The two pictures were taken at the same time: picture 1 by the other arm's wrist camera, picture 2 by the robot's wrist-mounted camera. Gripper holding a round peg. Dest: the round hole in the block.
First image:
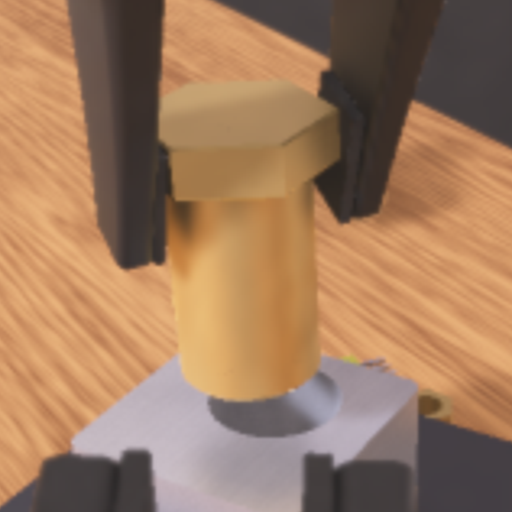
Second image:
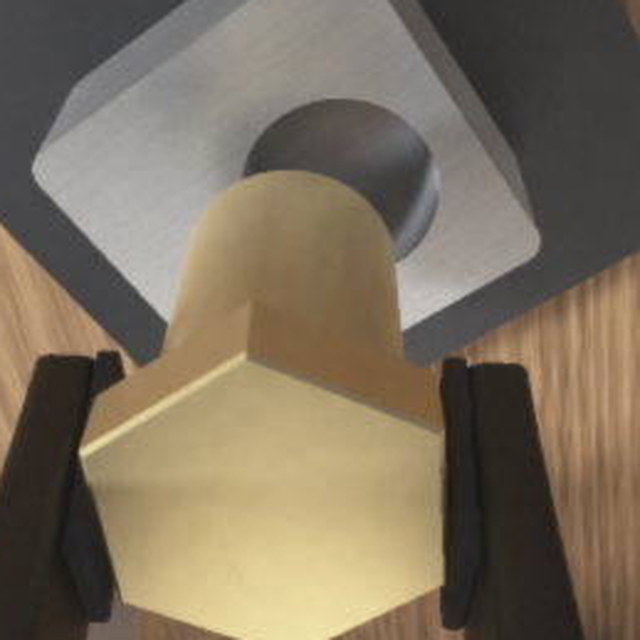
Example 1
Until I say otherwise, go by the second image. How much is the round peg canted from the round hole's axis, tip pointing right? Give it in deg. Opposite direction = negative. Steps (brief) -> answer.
Tip at (291, 262)
50 mm back along its center line: (272, 511)
If it were straight, that would be at (272, 526)
The difference has a component of 0.1 px left
At about 10.54 px/mm, that's 0.1 / 10.54 = 0.0 mm
Its tail end leans asin(0.0 / 50) = 0° that way
=> 0

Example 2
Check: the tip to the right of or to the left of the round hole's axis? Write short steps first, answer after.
Tip at (291, 262), round hole at (340, 194)
Gap along the axis ≈ 11.6 mm
Pushed straight in, it lands at (294, 221)
Its miss has a component of 44.2 px left
Scale that way ≈ 7.13 px/mm
Offset = 44.2 / 7.13 = 6.2 mm
=> Left

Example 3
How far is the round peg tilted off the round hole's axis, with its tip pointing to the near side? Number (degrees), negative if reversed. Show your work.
If it were straight, the round peg would be seen about 30° from end-on
It's seen about 28° from end-on
Its tail end leans 30 - 28 = 2° to the near side, so its tip points to the far side
=> -2

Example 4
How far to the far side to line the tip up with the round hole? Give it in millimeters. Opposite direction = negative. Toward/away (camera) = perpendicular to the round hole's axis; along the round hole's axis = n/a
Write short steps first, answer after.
The second image: tip at (291, 262), round hole at (340, 194)
The first image: tip at (251, 368), round hole at (275, 399)
Let g be the gap along the axis, d the offset away from the second image's camera, and s the offset to the right in the second image
s ≈ -6.2 mm
In the second image it looks 8.9 mm out along the axis: 0.44 g + 0.9 d + 0.04 s = 8.9
In the first image it looks 6.2 mm out along the axis: 0.84 g - 0.52 d + 0.18 s = 6.2
Solving: g = 11.5 mm, d = 4.5 mm
=> -4.5
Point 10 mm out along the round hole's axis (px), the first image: (273, 357)
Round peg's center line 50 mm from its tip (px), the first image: (232, 120)
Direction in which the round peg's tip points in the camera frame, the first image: [0.05, 0.81, 0.58]
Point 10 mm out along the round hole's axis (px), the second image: (340, 228)
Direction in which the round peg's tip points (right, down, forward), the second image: [0.01, -0.57, 0.82]
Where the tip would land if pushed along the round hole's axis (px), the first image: (254, 417)

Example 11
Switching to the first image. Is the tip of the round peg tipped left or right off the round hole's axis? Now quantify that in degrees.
Right, 1 degree
